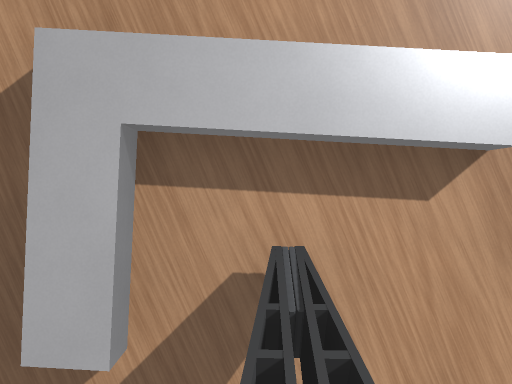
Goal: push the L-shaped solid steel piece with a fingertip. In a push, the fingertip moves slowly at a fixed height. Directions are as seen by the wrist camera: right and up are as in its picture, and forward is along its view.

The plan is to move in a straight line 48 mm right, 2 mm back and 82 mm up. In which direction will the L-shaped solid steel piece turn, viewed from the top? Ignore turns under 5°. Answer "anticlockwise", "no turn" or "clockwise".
anticlockwise

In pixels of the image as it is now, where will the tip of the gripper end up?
(435, 17)

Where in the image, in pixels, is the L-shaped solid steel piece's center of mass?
(210, 143)

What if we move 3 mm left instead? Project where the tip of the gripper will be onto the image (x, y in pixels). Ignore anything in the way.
(276, 268)

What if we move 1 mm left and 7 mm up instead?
(284, 248)
